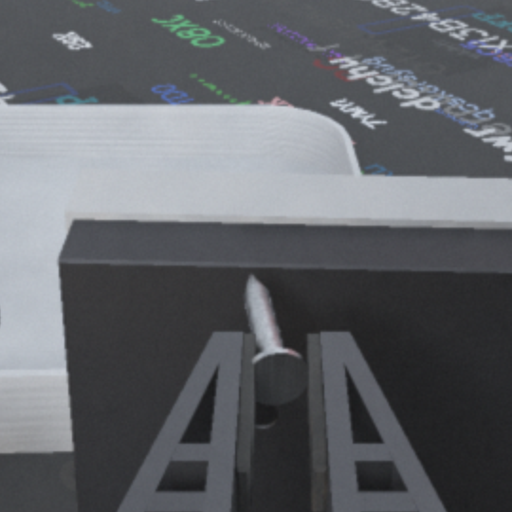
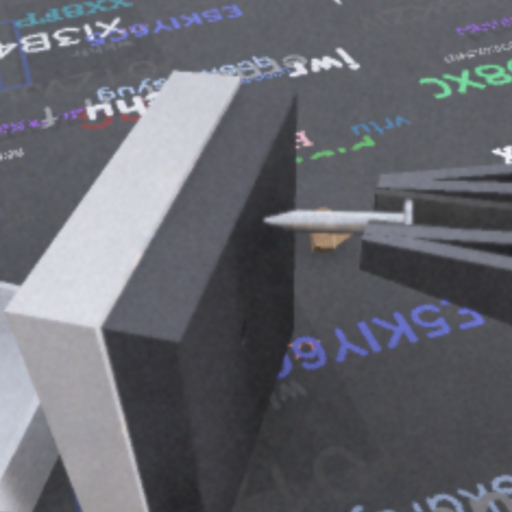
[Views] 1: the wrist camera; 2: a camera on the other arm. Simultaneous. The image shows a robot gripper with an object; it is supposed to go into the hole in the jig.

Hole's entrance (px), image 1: [262, 414]
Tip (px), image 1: [251, 275]
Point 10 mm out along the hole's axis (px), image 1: [261, 452]
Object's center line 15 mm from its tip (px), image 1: [264, 328]
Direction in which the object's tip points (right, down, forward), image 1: [-0.16, -0.43, 0.89]
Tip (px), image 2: [264, 220]
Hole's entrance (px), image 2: [244, 331]
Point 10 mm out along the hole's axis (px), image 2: [286, 338]
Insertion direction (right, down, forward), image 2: [-0.95, -0.18, 0.26]
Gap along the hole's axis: 6 mm
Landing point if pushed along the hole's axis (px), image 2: [234, 216]
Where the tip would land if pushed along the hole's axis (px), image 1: [252, 256]
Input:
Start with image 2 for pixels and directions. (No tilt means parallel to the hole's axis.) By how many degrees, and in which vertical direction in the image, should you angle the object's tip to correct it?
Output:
6° up
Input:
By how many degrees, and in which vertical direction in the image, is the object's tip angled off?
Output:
6° down
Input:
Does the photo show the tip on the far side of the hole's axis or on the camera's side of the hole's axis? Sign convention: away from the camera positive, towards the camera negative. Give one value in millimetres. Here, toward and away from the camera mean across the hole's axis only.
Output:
-25
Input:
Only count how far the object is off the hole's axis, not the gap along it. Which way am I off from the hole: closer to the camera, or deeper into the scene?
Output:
Closer to the camera.
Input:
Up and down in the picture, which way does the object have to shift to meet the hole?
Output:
Down
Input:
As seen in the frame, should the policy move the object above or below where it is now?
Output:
Below
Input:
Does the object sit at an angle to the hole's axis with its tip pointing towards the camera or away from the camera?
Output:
Towards
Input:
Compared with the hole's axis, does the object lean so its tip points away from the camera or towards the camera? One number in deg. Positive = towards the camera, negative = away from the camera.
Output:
7
